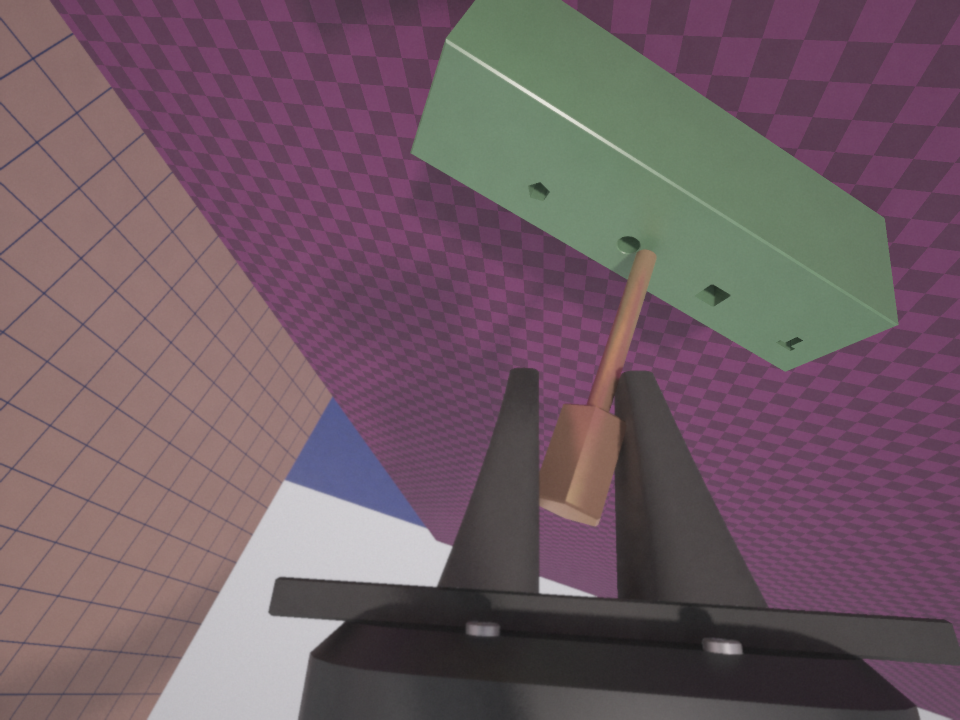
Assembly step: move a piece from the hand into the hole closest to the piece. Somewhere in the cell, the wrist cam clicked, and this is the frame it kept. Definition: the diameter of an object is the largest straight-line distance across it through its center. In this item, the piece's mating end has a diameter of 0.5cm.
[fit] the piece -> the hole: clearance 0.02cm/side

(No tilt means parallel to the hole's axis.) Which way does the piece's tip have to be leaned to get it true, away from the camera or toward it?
Away

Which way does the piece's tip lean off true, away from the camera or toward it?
Toward

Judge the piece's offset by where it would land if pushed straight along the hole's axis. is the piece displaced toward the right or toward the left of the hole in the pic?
toward the right

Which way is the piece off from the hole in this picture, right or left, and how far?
Right, 4.8 mm

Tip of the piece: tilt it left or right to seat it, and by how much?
Left by 4°

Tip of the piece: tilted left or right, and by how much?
Right by 4°

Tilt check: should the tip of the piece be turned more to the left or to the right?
left
